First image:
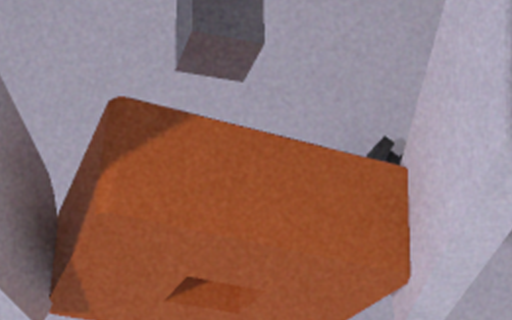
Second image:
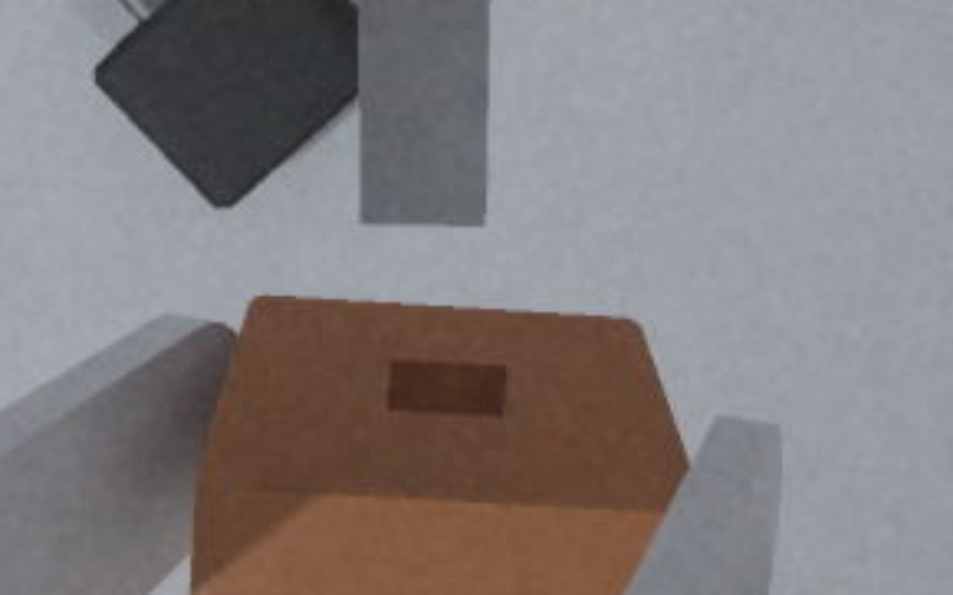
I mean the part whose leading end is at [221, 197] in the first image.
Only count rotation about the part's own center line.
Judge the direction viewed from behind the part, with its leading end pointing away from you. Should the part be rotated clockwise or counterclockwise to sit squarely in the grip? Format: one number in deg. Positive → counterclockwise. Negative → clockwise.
+22.0

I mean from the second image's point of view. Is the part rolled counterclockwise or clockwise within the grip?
Counterclockwise

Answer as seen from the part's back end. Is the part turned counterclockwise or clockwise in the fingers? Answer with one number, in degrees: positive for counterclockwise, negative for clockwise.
-22.0

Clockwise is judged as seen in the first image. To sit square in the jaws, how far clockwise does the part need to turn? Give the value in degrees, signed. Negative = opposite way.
-22.0
